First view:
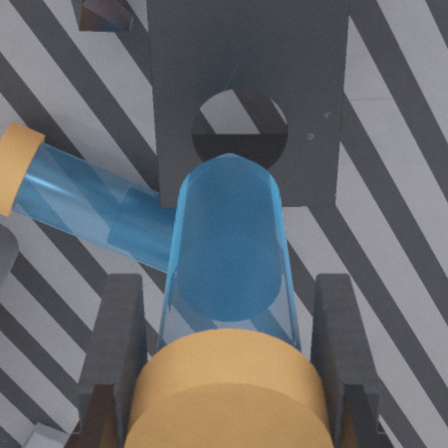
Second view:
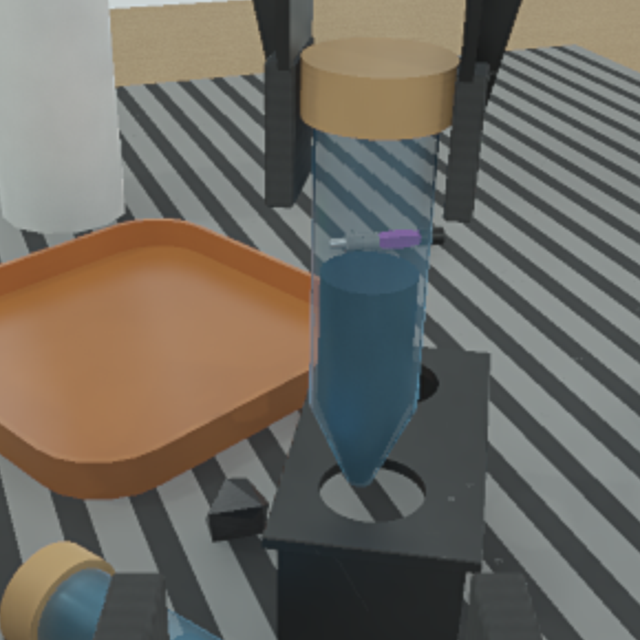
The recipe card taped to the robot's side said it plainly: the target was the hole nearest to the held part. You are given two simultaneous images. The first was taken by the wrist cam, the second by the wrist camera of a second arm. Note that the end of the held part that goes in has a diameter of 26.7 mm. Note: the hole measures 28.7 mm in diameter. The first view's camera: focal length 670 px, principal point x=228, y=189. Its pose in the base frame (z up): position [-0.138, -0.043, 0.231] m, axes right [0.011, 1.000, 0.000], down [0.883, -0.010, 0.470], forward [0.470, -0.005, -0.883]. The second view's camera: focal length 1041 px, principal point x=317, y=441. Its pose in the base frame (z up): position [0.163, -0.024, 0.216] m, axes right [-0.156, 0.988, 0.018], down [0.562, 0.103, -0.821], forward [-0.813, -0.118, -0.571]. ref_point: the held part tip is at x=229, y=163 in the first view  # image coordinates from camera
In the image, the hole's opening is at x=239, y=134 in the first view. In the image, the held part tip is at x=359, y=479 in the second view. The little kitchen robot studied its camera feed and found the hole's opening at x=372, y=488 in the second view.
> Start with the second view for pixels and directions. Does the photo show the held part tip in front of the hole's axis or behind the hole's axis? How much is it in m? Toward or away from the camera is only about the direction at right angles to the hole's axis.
In front, 0.006 m
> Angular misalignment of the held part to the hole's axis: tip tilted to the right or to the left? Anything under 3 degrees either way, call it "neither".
neither
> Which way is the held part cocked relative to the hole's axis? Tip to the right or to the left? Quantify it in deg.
0 degrees
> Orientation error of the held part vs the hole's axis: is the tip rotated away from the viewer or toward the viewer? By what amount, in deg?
Toward, 1 degree
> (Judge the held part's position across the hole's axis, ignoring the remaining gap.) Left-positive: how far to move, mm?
-4 mm
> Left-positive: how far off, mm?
4 mm
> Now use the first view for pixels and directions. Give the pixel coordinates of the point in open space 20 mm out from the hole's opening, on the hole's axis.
x=240, y=164
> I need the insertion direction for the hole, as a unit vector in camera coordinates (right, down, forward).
[0.00, -0.47, 0.88]
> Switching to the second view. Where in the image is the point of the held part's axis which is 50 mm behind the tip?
x=367, y=305
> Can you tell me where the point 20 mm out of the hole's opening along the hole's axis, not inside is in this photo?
x=376, y=426
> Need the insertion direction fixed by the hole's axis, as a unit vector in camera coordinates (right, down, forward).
[-0.02, 0.82, 0.57]
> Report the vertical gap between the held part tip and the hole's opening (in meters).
0.007 m
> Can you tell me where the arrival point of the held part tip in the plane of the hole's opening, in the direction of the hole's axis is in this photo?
x=358, y=500
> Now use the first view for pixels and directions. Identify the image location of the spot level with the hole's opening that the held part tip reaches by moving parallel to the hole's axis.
x=229, y=153
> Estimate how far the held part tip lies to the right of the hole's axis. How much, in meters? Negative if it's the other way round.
-0.003
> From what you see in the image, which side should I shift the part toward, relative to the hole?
The right
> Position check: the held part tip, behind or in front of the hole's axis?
Behind
